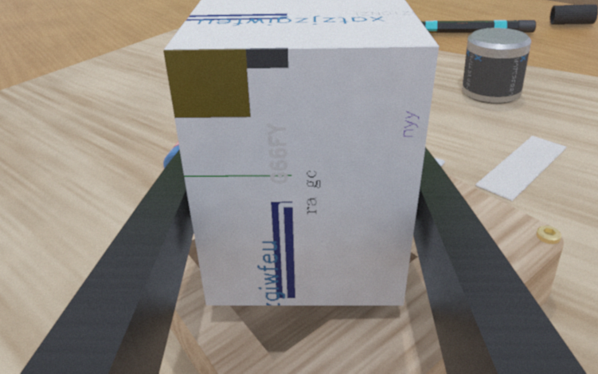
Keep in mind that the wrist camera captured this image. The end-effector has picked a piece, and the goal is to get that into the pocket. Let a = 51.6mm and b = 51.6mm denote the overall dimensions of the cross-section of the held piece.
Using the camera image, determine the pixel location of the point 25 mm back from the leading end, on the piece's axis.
(303, 170)
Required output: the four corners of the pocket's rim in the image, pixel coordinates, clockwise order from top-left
(181, 245), (308, 181), (418, 256), (274, 359)
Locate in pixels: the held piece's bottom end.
(304, 237)
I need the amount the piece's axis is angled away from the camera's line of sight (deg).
48
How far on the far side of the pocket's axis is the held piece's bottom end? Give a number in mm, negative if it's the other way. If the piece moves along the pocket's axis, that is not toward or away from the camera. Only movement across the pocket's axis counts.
-3.4
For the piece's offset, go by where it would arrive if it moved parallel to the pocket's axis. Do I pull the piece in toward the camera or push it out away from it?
Push it out away from the camera, 3.4 mm.
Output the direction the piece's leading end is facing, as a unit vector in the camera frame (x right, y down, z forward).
[0.02, 0.87, 0.50]
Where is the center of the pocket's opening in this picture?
(294, 251)
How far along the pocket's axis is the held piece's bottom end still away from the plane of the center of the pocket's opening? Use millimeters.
8.3 mm
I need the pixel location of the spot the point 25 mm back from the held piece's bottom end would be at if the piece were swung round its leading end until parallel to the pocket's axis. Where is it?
(298, 170)
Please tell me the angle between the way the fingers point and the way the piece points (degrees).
91
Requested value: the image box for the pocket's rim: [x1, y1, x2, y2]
[181, 181, 418, 359]
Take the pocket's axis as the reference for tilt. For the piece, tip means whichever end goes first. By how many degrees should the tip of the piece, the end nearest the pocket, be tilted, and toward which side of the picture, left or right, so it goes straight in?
3° to the right
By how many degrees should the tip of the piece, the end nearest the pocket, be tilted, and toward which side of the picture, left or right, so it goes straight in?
3° to the right
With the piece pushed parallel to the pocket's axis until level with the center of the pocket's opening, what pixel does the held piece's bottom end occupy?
(305, 257)
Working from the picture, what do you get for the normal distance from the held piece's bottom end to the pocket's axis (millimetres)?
4.7
